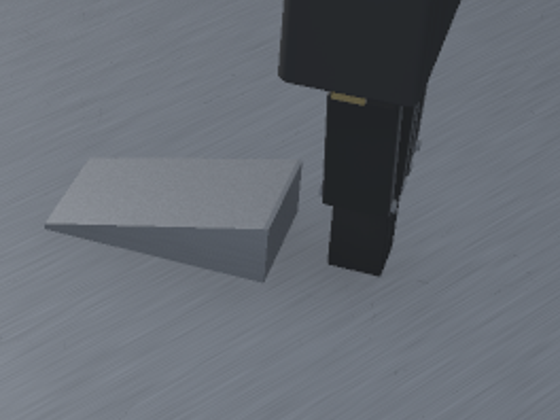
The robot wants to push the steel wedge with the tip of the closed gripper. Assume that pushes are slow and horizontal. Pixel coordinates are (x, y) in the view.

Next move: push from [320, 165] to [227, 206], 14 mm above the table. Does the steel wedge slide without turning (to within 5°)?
No.
